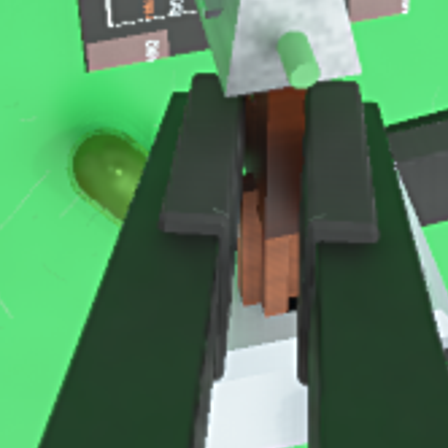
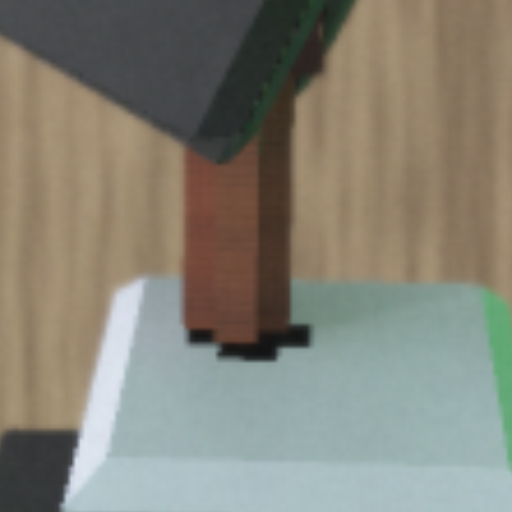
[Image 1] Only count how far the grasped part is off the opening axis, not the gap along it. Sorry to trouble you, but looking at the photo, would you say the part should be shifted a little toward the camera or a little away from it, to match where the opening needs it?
away

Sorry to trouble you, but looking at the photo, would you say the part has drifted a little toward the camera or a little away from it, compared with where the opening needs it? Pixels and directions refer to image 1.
toward

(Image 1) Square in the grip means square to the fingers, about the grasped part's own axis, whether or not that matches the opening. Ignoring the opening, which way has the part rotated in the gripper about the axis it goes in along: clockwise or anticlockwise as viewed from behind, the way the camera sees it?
anticlockwise

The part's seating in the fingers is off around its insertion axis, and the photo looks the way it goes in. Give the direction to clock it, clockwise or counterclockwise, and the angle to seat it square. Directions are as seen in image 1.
clockwise, 17°

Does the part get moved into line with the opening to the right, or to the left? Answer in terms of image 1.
right
